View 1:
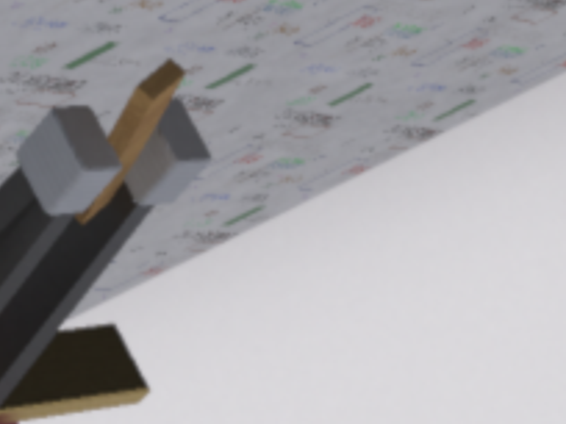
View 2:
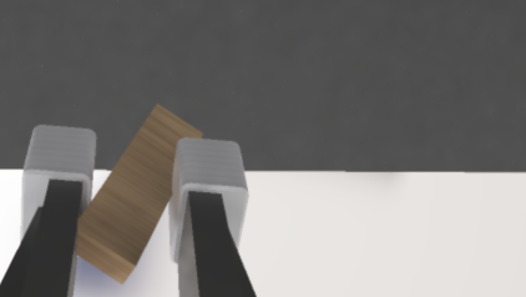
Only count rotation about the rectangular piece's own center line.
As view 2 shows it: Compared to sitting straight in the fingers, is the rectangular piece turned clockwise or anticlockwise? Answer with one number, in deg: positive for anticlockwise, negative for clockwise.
-24
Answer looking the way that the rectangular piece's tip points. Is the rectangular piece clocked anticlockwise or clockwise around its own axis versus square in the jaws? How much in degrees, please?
Clockwise, 24°
